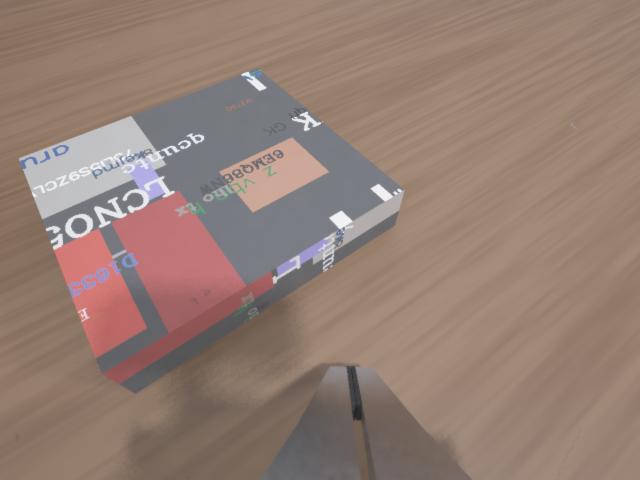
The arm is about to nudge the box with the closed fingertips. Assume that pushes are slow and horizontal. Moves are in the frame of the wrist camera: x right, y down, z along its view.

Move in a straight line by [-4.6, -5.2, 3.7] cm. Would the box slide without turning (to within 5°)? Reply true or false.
true
